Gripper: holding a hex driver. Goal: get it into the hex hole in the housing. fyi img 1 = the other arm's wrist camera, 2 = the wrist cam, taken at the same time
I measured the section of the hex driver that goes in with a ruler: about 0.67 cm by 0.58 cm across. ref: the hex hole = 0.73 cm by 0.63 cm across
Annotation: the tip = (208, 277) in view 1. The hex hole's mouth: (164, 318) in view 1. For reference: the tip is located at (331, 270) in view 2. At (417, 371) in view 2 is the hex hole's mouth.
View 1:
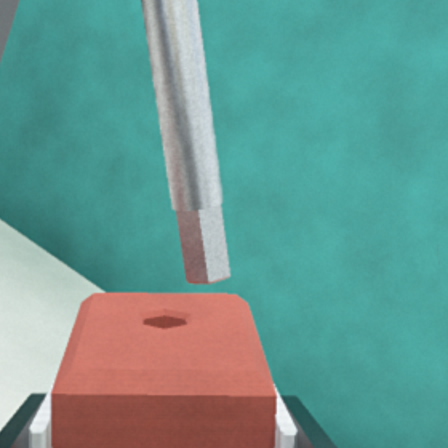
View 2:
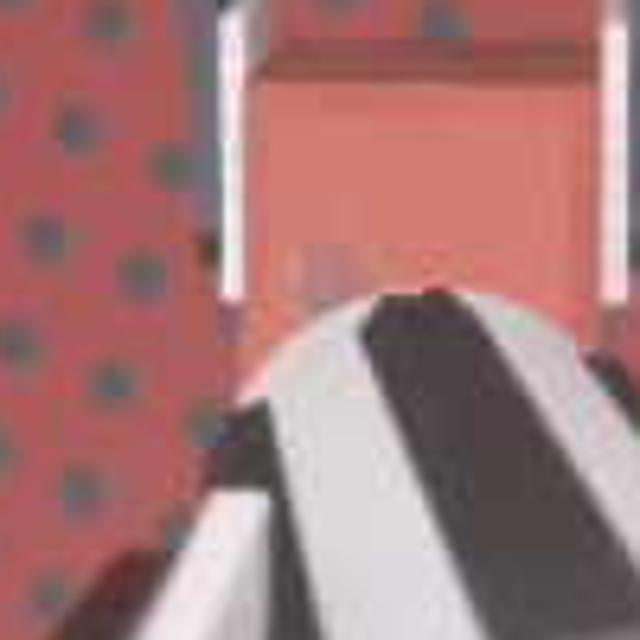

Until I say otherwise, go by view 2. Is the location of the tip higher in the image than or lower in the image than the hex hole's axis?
Higher

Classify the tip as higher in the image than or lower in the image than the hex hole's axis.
Higher

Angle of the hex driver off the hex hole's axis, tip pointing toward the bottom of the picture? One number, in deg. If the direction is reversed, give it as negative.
1
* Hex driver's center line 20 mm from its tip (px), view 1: (186, 127)
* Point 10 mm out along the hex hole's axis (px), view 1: (165, 252)
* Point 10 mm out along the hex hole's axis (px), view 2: (408, 401)
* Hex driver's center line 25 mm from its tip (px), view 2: (358, 333)
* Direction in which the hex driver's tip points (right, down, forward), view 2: [-0.17, -0.07, 0.98]
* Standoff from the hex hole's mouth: 9 mm
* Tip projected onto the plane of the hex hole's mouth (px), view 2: (342, 248)
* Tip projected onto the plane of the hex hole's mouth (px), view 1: (206, 341)

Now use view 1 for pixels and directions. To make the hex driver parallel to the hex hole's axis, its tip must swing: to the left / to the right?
Left

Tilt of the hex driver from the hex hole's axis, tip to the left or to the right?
Right

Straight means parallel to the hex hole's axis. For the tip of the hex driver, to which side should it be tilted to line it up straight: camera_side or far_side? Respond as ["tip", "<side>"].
["tip", "camera_side"]

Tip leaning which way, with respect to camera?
Away from the camera.
